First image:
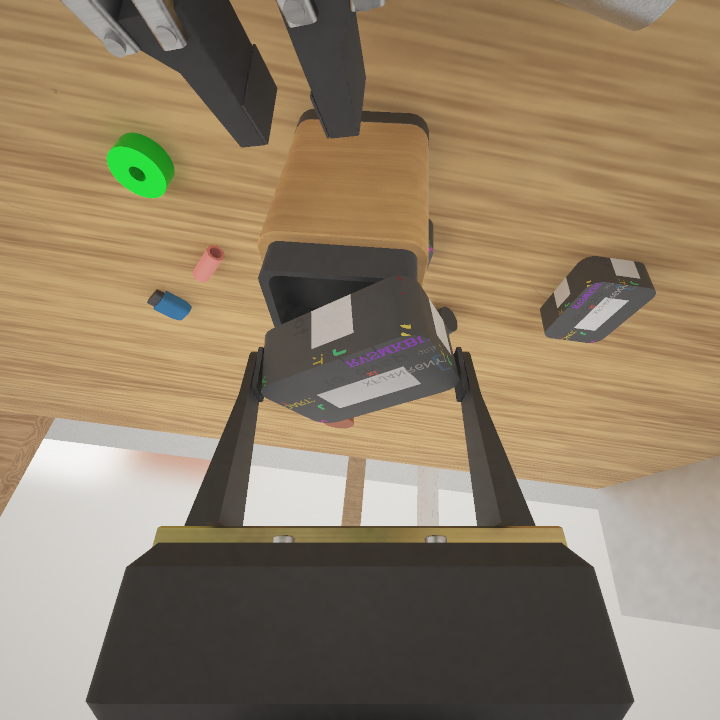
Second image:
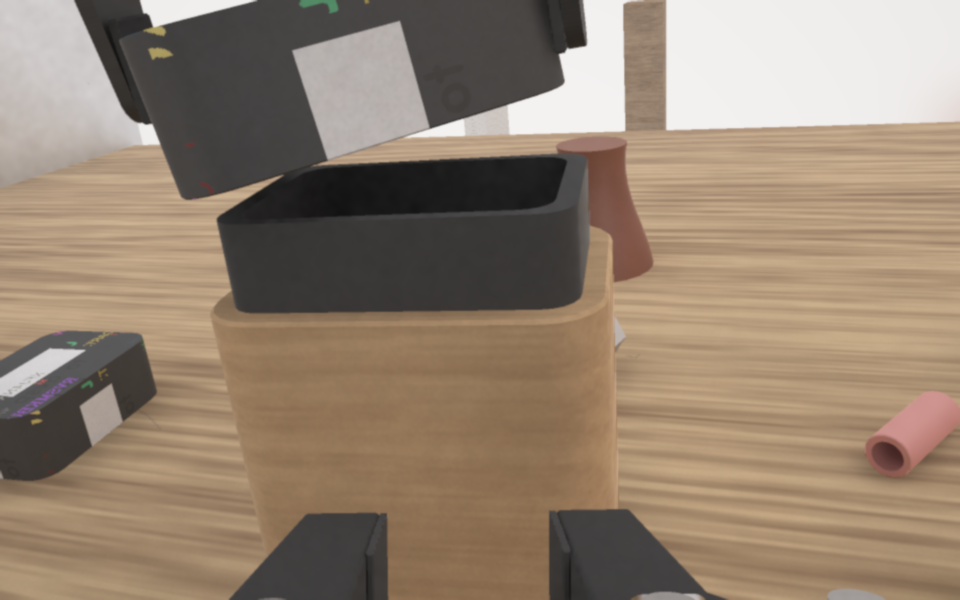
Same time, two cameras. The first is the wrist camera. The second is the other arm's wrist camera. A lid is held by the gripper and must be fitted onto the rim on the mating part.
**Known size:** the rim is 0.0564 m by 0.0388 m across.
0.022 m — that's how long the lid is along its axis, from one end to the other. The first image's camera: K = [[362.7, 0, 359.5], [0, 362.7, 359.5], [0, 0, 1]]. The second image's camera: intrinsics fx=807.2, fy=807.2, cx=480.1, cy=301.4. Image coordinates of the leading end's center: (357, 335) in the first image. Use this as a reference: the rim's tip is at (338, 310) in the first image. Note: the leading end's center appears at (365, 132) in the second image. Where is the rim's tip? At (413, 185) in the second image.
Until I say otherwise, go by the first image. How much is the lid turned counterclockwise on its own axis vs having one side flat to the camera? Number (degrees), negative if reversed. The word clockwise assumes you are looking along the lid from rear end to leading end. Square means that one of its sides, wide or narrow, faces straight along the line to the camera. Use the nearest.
27
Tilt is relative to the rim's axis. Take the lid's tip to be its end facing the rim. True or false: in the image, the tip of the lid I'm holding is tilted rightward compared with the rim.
False
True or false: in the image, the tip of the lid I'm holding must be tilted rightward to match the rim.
True
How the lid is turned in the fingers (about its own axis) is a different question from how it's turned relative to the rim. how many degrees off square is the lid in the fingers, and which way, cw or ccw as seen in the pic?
29° ccw
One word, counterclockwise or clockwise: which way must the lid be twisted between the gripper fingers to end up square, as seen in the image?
clockwise
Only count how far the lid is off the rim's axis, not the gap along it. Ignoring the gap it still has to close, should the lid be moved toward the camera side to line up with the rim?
Yes
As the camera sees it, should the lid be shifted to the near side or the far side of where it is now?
the near side
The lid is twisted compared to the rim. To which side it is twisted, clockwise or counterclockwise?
Counterclockwise
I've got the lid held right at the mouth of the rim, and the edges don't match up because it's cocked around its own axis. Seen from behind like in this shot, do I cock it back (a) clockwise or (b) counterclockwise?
a
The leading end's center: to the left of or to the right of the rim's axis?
right
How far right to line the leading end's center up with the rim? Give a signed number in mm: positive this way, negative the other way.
-8.2
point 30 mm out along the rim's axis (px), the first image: (328, 379)
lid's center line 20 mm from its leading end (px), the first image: (361, 382)
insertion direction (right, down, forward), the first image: [0.09, -0.86, 0.51]
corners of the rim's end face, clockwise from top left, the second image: (202, 225), (297, 166), (588, 151), (576, 212)
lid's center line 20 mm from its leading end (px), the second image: (327, 9)
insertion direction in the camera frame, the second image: [0.09, 0.92, 0.38]
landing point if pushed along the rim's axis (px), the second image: (372, 183)
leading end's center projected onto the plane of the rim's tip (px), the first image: (359, 316)
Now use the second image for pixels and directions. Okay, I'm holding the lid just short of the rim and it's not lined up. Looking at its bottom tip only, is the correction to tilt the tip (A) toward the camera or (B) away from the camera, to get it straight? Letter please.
B
